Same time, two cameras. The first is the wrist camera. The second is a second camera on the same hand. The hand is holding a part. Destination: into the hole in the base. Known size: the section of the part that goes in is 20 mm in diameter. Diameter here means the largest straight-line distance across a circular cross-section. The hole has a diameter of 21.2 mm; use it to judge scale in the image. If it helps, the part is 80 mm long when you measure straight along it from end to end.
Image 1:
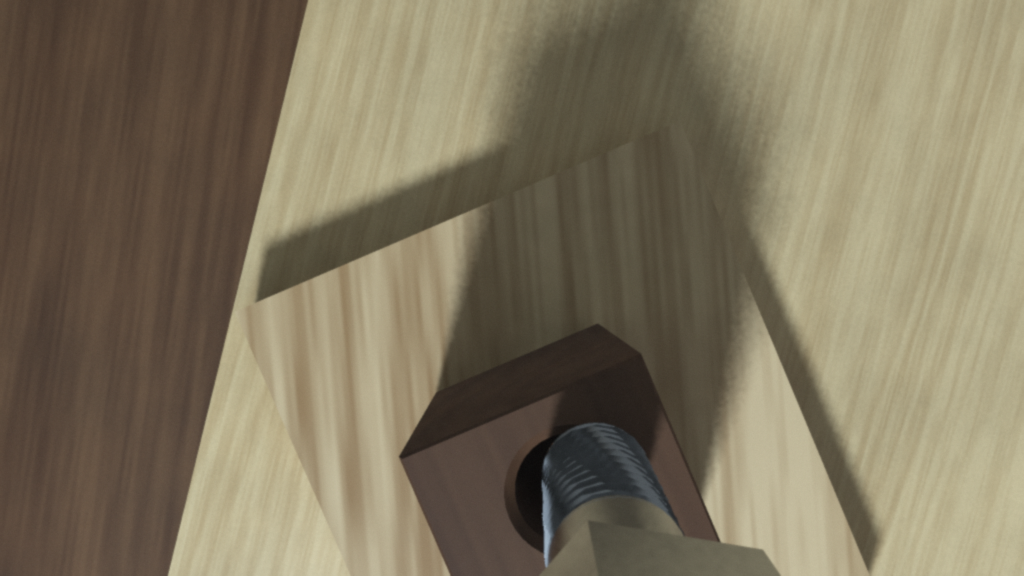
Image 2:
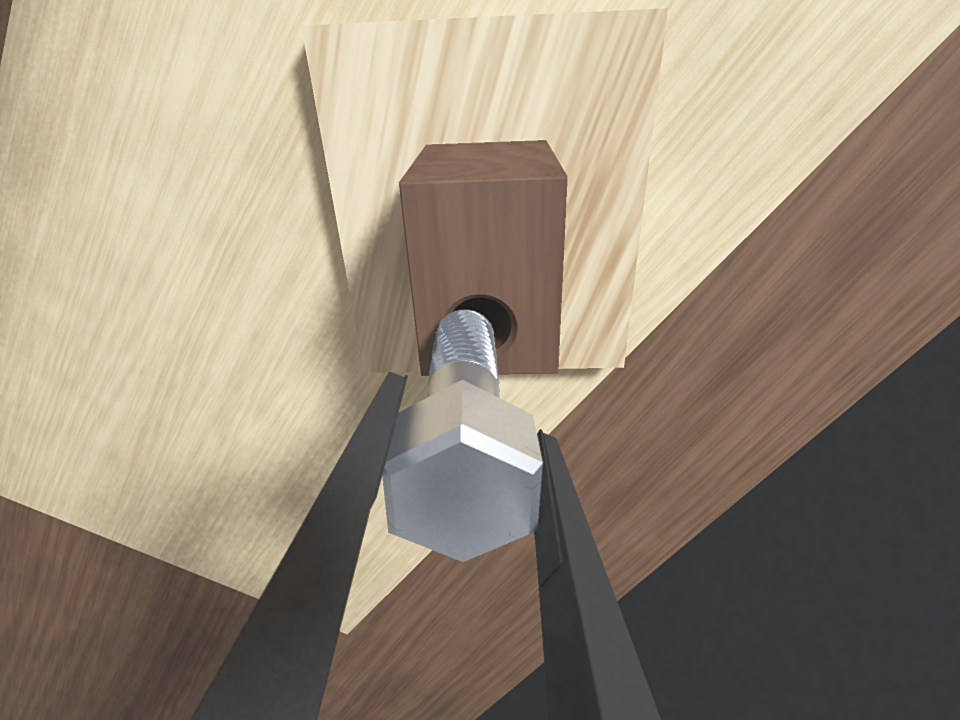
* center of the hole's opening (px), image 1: [572, 492]
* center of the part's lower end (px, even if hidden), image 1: [594, 472]
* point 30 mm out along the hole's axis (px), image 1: [588, 554]
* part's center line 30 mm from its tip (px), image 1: [613, 544]
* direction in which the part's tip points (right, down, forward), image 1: [0.02, -0.11, 0.99]
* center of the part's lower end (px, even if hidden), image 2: [464, 335]
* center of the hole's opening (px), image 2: [479, 328]
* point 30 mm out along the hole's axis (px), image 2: [477, 377]
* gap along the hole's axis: 1 mm
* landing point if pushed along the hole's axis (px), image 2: [464, 334]
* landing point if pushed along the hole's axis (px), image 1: [594, 471]

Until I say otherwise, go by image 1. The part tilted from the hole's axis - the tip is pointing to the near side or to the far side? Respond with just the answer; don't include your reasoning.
near side

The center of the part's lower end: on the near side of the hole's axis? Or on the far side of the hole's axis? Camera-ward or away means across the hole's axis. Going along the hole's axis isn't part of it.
near side

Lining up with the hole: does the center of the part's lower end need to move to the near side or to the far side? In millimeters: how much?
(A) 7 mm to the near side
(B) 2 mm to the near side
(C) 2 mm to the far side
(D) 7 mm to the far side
C

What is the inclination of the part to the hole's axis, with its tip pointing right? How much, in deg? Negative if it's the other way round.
2.4

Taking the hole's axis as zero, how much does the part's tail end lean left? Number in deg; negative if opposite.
2.4
